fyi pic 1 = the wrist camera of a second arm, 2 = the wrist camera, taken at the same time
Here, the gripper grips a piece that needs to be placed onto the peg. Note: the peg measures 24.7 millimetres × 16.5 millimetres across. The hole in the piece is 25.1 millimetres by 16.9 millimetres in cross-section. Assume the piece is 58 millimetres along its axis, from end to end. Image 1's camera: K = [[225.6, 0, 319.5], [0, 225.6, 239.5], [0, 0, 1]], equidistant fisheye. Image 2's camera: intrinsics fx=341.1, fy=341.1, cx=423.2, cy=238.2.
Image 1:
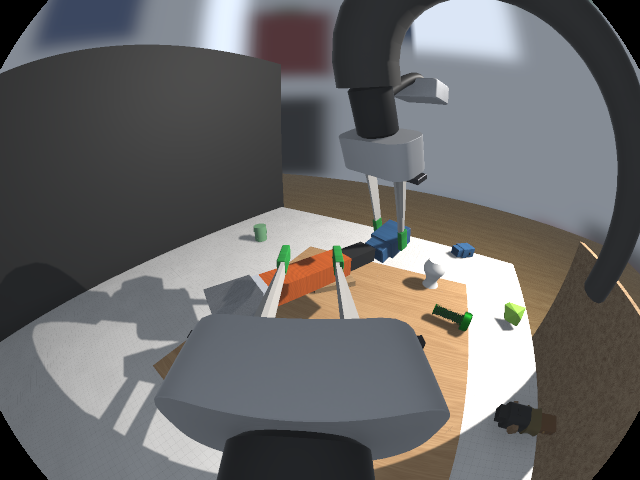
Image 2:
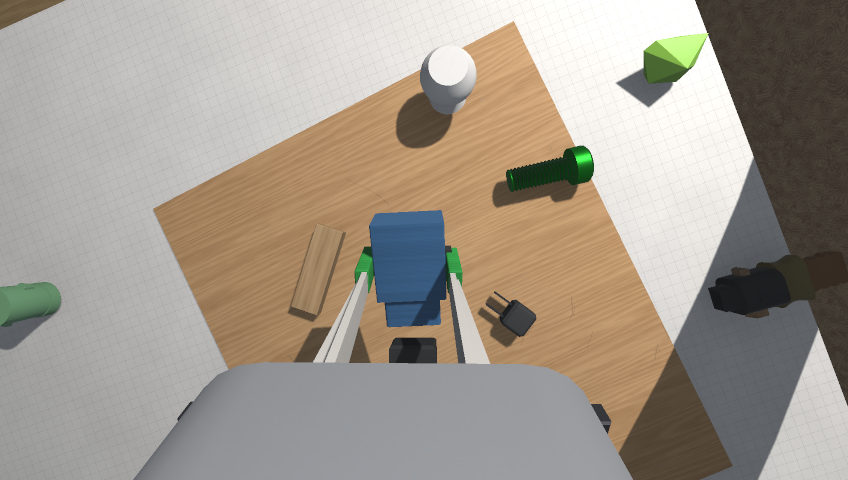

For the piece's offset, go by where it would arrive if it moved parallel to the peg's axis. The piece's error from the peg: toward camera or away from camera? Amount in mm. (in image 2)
Away from camera, 7.0 mm.

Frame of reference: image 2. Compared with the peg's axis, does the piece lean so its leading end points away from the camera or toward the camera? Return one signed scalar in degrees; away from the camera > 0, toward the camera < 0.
18

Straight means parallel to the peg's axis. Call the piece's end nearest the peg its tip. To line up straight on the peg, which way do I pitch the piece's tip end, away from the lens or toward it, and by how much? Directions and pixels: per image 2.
Toward the lens, 18°

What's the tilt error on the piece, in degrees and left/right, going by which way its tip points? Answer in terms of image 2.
2° right
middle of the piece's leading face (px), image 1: x=373, y=252
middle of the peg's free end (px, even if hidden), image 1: x=368, y=250
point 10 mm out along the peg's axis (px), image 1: x=373, y=248
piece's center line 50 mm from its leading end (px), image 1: x=396, y=233
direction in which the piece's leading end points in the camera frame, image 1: [-0.76, 0.52, -0.39]
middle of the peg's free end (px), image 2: x=413, y=341
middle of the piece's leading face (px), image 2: x=414, y=315
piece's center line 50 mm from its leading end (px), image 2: x=408, y=231
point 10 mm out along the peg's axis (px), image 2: x=413, y=323
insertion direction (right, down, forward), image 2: [0.02, 1.00, 0.01]
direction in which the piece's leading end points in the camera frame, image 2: [0.05, 0.95, 0.32]
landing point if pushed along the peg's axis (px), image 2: x=414, y=337
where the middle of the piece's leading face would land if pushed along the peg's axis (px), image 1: x=367, y=255

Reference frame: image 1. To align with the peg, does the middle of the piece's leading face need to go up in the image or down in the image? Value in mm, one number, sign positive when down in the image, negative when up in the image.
-5.4

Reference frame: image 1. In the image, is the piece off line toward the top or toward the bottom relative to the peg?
Toward the bottom
